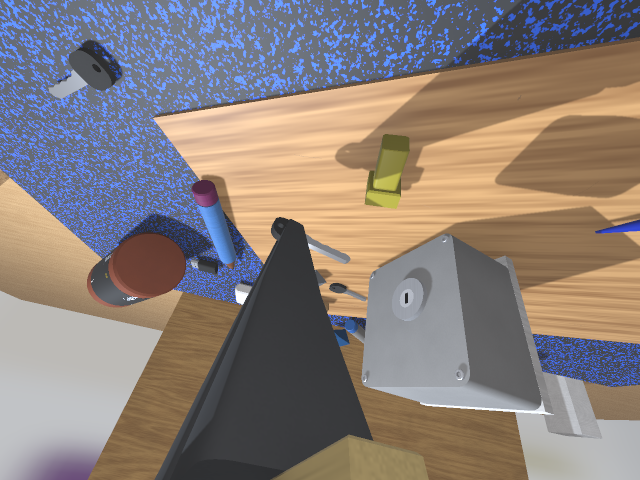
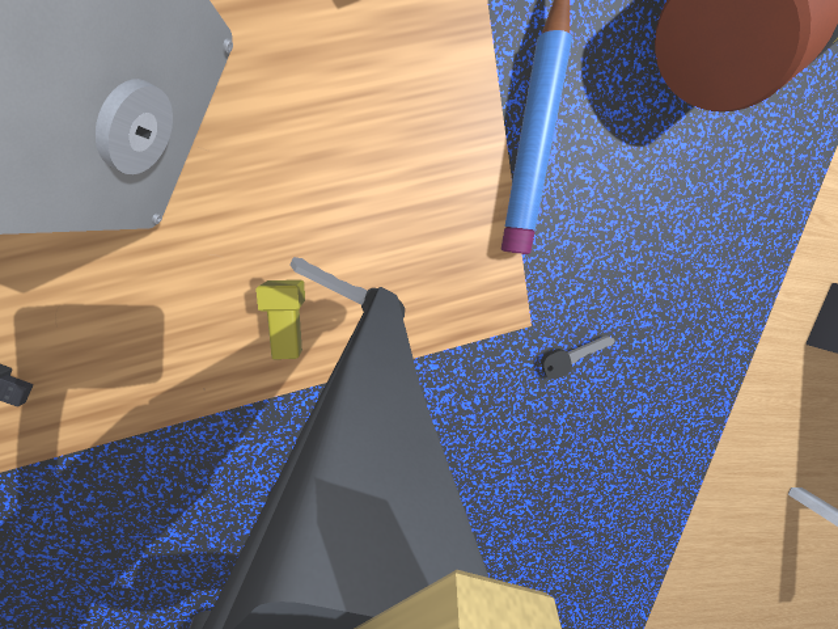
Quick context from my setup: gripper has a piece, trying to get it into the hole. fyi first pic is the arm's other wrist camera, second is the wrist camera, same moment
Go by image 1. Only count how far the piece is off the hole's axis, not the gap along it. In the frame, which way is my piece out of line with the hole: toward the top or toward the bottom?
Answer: top

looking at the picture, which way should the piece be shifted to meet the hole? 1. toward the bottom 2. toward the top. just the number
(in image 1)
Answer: 1

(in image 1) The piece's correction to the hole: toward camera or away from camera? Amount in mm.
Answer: Away from camera, 15 mm.

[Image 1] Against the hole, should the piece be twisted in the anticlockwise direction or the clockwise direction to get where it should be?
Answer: clockwise

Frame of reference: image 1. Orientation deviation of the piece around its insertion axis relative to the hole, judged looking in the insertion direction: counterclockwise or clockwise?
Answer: counterclockwise
